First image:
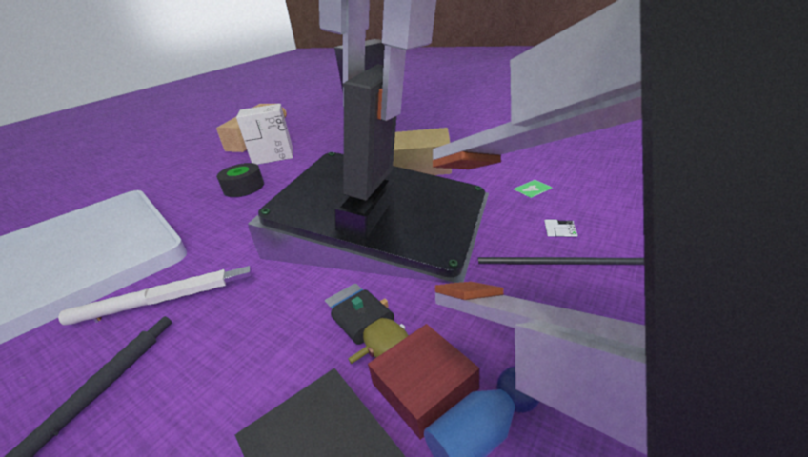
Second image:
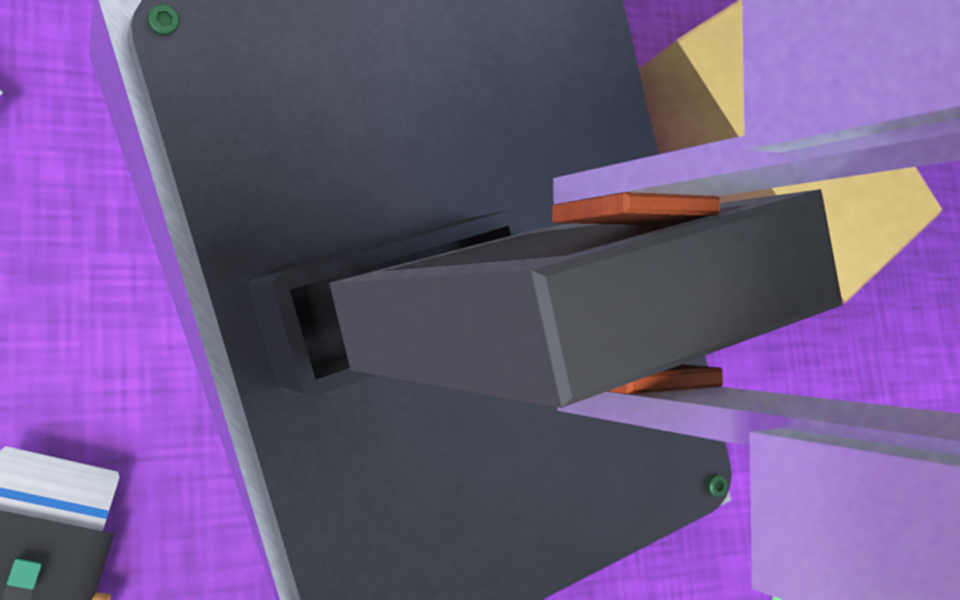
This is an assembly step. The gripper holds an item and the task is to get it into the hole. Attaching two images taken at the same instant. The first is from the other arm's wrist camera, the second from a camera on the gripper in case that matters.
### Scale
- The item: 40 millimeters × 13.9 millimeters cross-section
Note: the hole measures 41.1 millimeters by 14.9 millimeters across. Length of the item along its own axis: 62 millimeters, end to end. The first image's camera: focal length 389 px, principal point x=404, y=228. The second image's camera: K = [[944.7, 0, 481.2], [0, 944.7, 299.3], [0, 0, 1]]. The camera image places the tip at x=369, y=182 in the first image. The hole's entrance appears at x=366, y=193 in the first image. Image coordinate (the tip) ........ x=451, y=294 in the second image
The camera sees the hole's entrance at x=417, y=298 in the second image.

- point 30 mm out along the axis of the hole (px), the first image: x=367, y=146
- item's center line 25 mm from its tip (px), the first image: x=371, y=143
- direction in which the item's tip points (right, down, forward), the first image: [-0.09, 0.80, 0.59]
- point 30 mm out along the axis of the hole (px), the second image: x=504, y=297
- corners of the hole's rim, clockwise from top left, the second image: x=289, y=289, x=508, y=225, x=529, y=306, x=315, y=380
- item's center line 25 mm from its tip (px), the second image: x=528, y=293
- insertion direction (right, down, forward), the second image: [-0.46, 0.00, 0.89]
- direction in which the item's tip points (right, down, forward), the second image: [-0.46, 0.00, 0.89]
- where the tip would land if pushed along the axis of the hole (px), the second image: x=437, y=295
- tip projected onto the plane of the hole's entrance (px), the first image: x=369, y=190

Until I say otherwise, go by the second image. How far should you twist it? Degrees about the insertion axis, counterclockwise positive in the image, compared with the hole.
+2

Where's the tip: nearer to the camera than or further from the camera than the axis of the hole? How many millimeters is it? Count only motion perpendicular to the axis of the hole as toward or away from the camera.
3.7 mm further

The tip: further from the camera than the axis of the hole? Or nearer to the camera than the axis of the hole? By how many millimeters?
3.7 mm further

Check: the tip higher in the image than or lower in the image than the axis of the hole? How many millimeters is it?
0.5 mm higher

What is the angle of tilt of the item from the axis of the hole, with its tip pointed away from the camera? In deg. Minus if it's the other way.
0

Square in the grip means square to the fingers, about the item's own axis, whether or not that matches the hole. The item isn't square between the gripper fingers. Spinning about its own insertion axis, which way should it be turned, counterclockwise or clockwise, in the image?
clockwise

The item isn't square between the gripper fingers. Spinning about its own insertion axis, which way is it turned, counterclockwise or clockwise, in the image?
counterclockwise

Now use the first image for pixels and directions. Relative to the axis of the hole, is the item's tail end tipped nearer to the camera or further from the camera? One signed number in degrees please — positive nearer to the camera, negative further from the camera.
0
